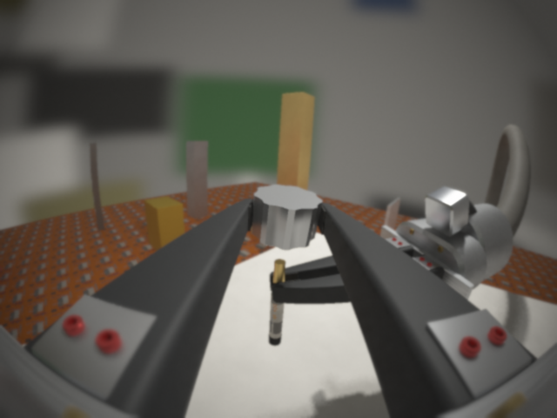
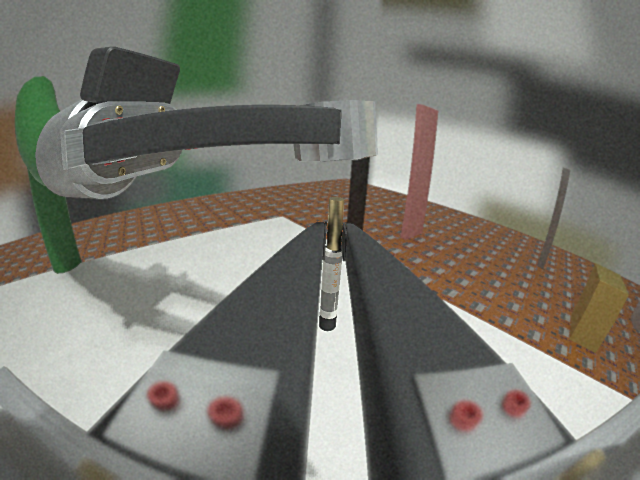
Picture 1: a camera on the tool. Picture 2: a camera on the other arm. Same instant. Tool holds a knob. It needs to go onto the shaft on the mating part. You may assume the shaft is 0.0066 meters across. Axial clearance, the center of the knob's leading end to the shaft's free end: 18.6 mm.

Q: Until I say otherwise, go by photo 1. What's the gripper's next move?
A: Swing the knob's rear end 4° left and 7° to the far side, pivoting on its leading end. Shift the knob 0.6 mm left and 1.2 mm to the far side. Then slide it straight on.
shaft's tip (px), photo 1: (280, 261)
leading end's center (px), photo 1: (283, 232)
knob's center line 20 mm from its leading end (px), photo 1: (288, 197)
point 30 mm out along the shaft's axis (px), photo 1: (283, 211)
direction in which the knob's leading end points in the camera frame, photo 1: [-0.12, 0.91, 0.40]
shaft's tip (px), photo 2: (336, 198)
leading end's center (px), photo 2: (336, 155)
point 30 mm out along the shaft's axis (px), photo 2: (341, 128)
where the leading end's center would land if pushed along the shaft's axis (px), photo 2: (333, 198)
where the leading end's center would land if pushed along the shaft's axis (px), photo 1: (281, 262)
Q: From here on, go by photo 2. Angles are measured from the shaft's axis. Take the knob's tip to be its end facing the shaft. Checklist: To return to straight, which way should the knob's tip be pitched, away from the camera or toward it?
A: The tip should be pitched 3° toward the camera.
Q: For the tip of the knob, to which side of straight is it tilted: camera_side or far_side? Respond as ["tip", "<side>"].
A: ["tip", "far_side"]
